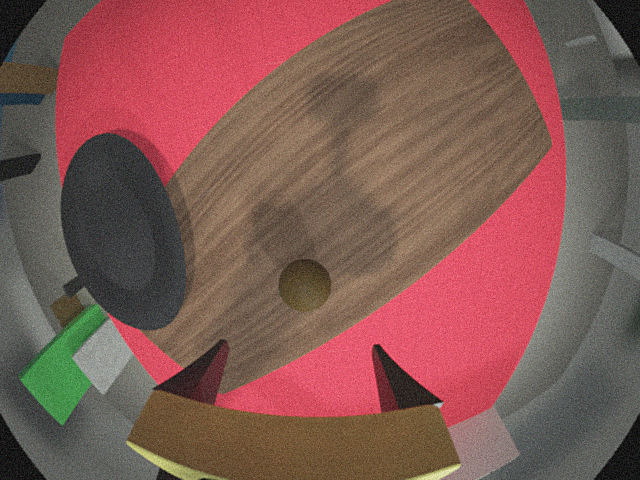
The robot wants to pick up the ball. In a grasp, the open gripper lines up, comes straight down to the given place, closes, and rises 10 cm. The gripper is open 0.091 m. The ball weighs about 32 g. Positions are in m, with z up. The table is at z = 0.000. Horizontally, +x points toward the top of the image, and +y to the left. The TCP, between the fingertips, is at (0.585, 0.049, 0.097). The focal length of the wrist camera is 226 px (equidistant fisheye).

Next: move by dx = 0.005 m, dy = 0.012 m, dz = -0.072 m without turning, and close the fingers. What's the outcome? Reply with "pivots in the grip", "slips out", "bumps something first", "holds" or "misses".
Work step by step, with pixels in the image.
Open fingertips: (240, 282) and (342, 285)
Their height above the table: 0.026 m
Way in: clear.
The fingers overlap it by 0.021 m from their tips.
Width at the pads: 0.045 m
Once gripped, the pads press on it about 10° from head-on.
Weight: about 32 g
Center of mass: (304, 285), 0.002 m horizontally from the middle of where it's gripped
The pads can hold that.
Answer: holds

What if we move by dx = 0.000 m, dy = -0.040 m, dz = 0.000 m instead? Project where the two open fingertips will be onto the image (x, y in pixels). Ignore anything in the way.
(289, 348) and (428, 341)

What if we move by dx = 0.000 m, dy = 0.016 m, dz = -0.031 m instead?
(222, 313) and (342, 319)
